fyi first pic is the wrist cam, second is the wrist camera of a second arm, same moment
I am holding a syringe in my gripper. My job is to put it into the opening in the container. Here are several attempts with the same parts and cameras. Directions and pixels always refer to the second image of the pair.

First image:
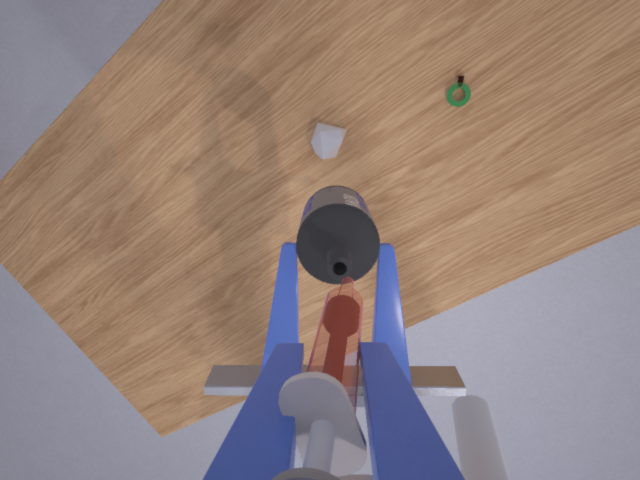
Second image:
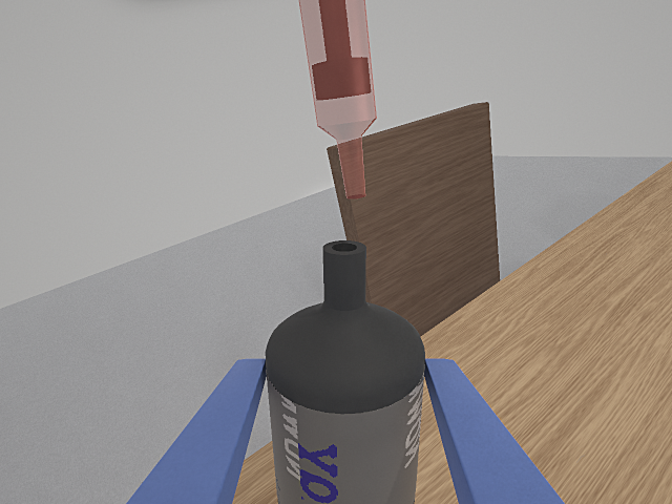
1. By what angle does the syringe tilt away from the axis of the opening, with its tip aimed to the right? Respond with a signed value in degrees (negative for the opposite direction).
7
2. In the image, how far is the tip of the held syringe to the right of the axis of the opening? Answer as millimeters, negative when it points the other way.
2.5

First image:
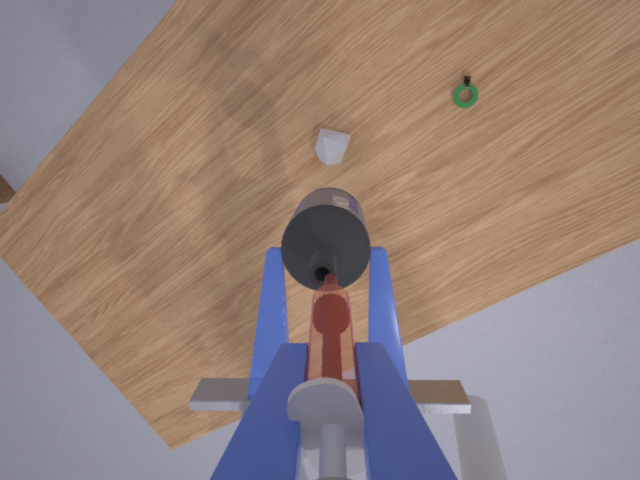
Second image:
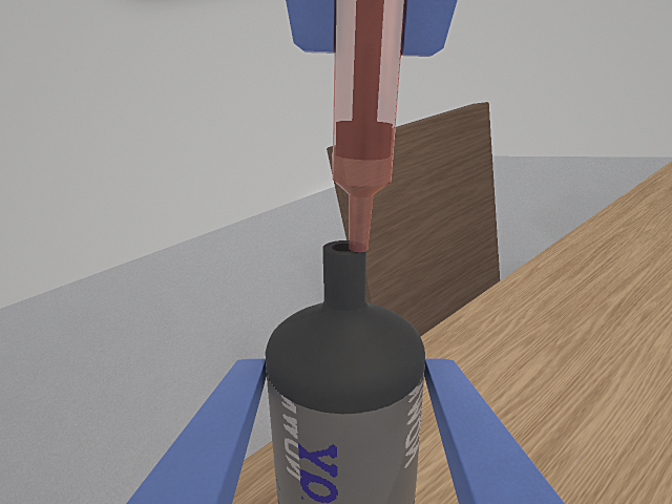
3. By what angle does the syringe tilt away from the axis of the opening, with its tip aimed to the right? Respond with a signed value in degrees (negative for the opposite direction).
-2
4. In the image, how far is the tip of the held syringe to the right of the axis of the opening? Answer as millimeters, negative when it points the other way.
3.0
